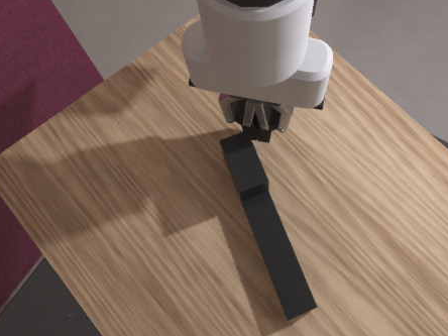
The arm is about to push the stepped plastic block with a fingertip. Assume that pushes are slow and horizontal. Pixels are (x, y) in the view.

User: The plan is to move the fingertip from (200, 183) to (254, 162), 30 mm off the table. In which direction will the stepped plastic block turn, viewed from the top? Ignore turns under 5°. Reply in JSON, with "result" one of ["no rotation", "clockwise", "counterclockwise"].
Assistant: {"result": "clockwise"}
